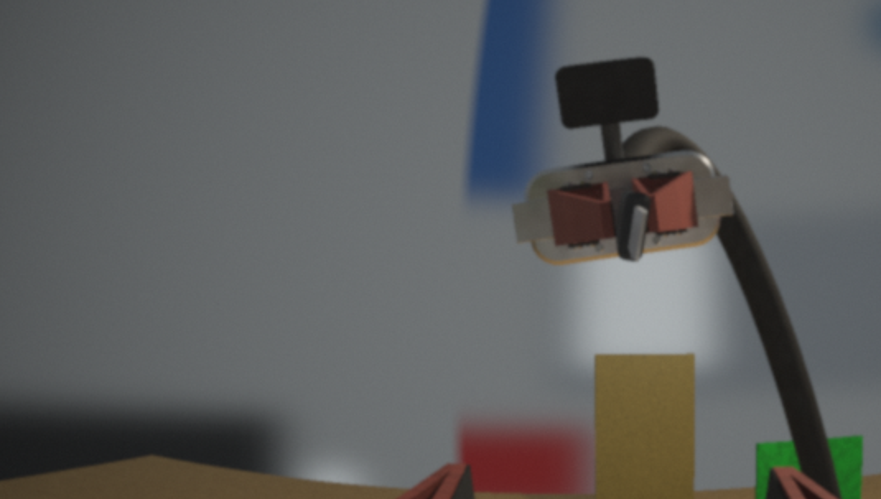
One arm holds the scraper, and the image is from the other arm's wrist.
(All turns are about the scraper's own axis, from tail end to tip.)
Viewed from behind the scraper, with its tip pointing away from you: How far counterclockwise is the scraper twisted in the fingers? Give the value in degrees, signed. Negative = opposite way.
17

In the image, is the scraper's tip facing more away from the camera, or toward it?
Toward

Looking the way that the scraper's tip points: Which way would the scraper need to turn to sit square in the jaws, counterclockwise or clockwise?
Clockwise

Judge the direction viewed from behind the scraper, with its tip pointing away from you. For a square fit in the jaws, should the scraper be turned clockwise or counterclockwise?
Clockwise
